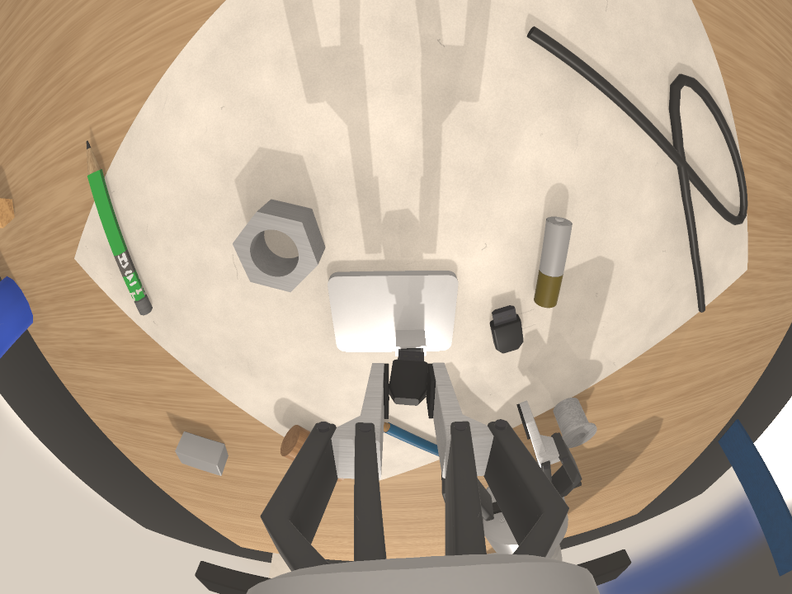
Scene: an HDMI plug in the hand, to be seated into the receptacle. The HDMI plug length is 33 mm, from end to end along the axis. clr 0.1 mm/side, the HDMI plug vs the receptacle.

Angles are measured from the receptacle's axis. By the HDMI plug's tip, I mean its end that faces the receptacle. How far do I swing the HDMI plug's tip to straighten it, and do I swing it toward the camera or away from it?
3°, away from the camera
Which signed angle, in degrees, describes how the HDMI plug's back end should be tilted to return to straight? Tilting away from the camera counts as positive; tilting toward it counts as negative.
-3°
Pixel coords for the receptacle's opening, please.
[410, 351]
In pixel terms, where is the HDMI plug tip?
[411, 353]
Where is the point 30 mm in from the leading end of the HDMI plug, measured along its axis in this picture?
[407, 397]
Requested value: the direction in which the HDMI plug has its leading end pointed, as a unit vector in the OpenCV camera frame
[0.11, -0.59, 0.80]
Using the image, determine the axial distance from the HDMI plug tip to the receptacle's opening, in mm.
2.8 mm
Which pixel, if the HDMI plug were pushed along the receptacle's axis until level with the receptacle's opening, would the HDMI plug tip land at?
[411, 350]
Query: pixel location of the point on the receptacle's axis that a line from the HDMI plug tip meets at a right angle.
[411, 354]
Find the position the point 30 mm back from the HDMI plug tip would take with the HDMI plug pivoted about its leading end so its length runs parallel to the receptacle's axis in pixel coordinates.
[413, 395]
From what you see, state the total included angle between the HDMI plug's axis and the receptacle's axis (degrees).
7°
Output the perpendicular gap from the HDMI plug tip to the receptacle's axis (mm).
1.0 mm
